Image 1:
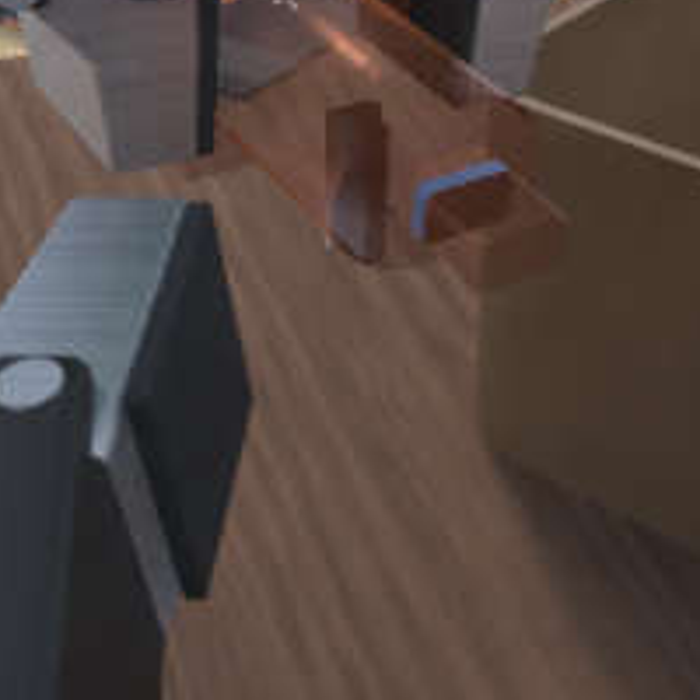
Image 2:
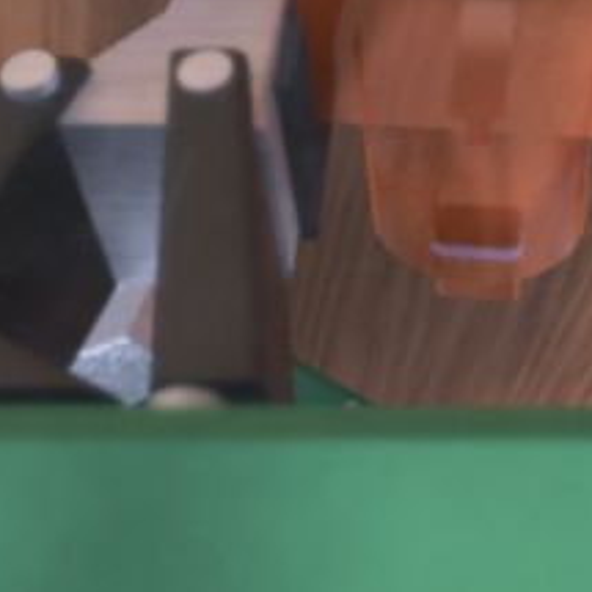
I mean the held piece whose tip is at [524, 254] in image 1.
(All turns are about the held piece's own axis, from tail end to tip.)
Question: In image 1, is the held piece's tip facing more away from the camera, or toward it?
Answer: Toward
